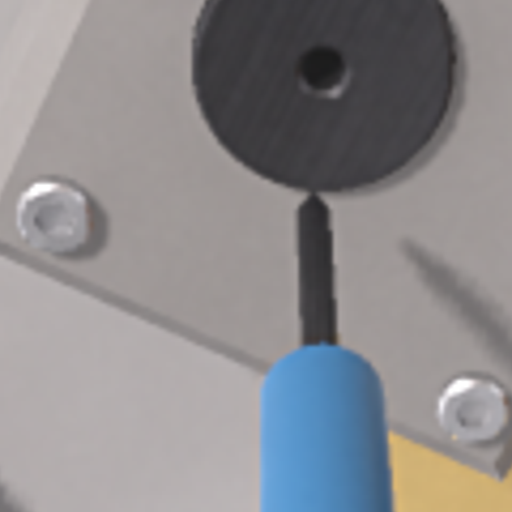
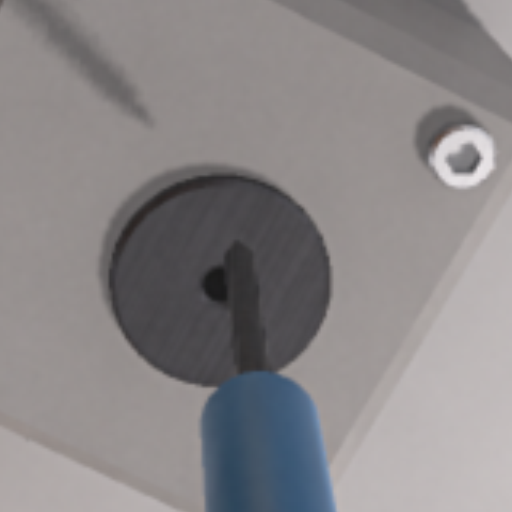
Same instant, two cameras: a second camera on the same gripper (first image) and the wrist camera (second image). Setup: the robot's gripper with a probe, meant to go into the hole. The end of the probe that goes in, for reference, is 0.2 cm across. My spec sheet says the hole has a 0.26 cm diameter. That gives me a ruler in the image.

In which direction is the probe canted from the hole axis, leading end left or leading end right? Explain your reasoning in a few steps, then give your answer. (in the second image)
Leading end at (237, 241)
30 mm back along its center line: (264, 467)
If it were straight, that would be at (282, 451)
The difference has a component of 20.6 px left
At about 19.65 px/mm, that's 20.6 / 19.65 = 1.0 mm
Its tail end leans asin(1.0 / 30) = 2° that way, so its leading end points right
=> right
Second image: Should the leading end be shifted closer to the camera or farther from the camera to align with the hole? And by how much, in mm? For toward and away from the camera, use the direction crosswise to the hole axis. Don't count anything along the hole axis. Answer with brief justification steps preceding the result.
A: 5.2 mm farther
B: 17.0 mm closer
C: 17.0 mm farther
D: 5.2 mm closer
The second image: leading end at (237, 241), hole at (221, 286)
The first image: leading end at (312, 194), hole at (323, 71)
Let g be the gap along the axis, d the offset away from the second image's camera, and s the offset to the right in the second image
s ≈ 1.7 mm
In the second image it looks -2.8 mm out along the axis: 0.38 g + 0.92 d - 0.02 s = -2.8
In the first image it looks 7.0 mm out along the axis: 0.38 g - 0.9 d + 0.2 s = 7.0
Solving: g = 5.3 mm, d = -5.2 mm
=> A
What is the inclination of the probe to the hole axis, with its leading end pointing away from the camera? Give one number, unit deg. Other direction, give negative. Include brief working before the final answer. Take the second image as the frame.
Leading end at (237, 241)
30 mm back along its center line: (264, 467)
If it were straight, that would be at (282, 451)
The difference has a component of 13.0 px farther from the camera
At about 17.97 px/mm, that's 13.0 / 17.97 = 0.7 mm
Its tail end leans asin(0.7 / 30) = 1° that way, so its leading end points closer to the camera
=> -1
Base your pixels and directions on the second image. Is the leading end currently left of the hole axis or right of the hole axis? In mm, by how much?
1.7 mm right
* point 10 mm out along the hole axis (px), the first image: (322, 142)
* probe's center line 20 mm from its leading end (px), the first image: (320, 350)
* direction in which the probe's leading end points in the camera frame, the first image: [-0.03, -0.60, 0.80]
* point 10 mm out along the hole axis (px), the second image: (231, 345)
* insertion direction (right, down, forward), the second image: [0.00, -0.22, 0.97]
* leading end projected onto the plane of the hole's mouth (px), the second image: (231, 215)
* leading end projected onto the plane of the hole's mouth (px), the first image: (313, 156)
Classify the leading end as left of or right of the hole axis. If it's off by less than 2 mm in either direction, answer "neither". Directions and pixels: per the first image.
neither
